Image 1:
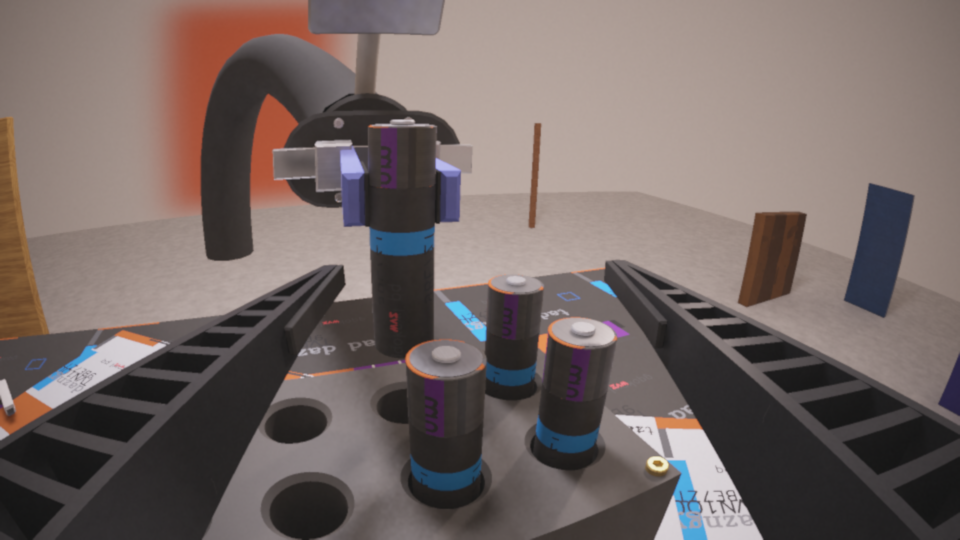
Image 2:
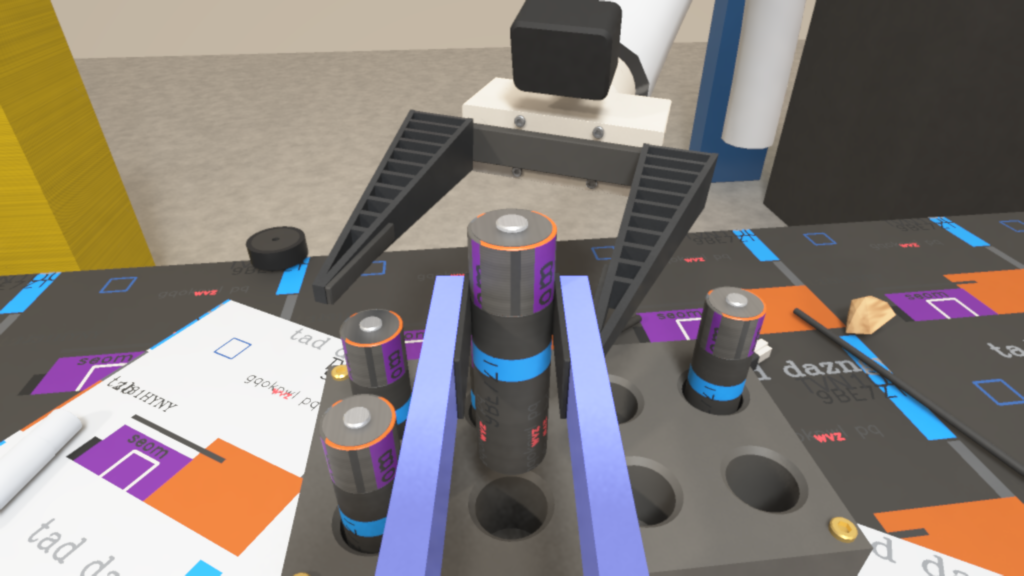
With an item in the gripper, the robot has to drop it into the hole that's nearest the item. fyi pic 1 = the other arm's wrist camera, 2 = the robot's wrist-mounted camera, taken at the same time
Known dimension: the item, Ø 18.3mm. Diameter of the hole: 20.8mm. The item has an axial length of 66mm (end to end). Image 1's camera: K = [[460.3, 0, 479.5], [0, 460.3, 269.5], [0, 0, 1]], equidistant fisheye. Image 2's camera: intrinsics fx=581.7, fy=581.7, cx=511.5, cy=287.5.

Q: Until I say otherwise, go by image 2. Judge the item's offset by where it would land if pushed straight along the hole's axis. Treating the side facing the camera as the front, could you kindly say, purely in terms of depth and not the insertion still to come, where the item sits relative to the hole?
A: Behind it
